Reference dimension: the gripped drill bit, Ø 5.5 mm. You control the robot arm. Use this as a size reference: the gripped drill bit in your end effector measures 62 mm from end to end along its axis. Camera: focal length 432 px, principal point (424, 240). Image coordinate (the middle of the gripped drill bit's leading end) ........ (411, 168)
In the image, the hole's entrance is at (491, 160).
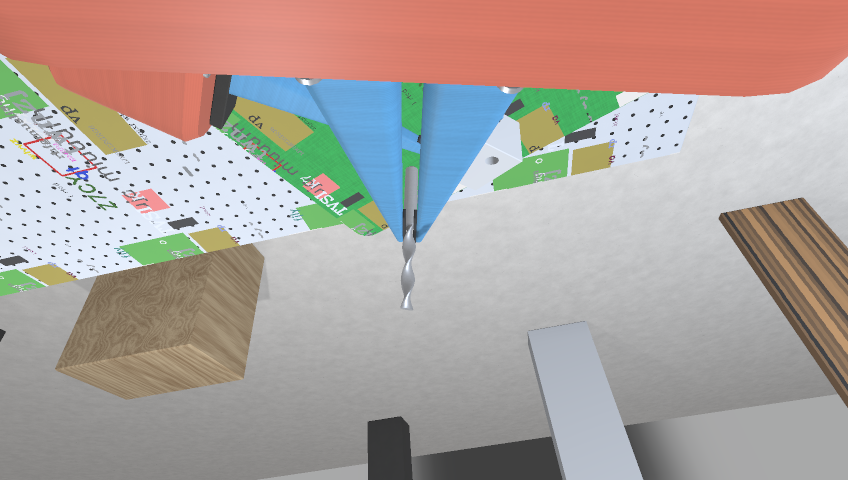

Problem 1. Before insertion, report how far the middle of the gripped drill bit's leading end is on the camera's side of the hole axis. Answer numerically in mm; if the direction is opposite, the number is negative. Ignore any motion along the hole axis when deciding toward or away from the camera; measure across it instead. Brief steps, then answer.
Leading end at (411, 168), hole at (491, 160)
Gap along the axis ≈ 1.9 mm
Pushed straight in, it lands at (412, 165)
Its miss has a component of 2.8 px farther from the camera
Scale that way ≈ 1.35 px/mm
Offset = 2.8 / 1.35 = 2.1 mm
So: -2.1

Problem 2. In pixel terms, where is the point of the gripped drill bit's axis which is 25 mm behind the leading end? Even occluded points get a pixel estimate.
(410, 220)

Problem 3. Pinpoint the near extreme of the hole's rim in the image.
(492, 156)

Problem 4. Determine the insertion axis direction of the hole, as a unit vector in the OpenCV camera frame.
[0.02, -0.91, 0.42]

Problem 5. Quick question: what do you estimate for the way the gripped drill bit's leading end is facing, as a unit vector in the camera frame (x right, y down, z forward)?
[0.02, -0.91, 0.42]
